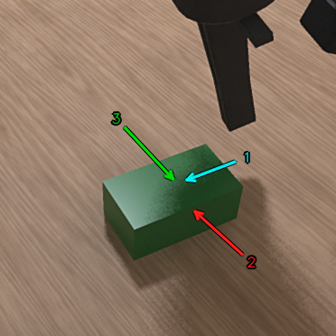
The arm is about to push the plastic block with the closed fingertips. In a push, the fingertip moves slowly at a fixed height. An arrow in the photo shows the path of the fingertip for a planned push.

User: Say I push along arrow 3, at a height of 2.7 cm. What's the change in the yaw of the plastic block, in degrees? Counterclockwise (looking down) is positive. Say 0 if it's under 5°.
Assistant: -11
